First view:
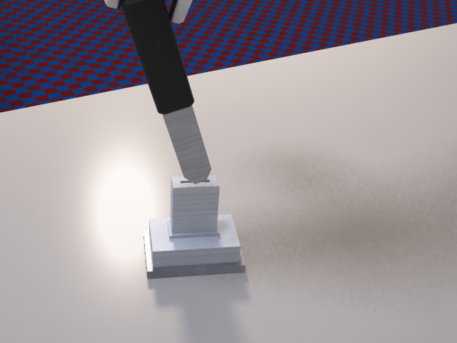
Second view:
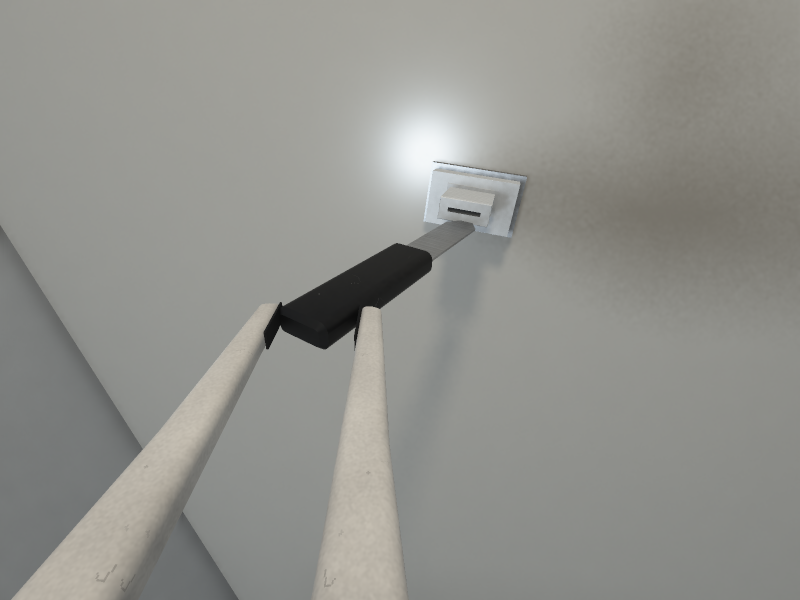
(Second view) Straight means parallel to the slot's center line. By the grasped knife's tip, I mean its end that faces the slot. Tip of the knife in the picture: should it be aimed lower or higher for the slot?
lower
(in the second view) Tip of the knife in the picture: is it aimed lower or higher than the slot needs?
higher
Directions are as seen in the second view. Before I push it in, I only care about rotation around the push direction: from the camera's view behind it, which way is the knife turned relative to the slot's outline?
Counterclockwise
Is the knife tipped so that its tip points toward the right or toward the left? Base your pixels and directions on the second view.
Its tip points toward the right.
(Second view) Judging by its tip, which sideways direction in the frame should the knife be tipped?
Left
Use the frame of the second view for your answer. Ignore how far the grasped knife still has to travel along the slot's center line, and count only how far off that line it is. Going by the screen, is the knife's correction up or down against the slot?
The correction is up on the screen.
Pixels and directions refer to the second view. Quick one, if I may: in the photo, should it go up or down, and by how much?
Up, 5 mm
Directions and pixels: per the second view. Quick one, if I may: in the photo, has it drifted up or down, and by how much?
Down, 5 mm
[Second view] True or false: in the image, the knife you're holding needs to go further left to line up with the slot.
True
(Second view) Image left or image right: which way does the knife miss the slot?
Image right
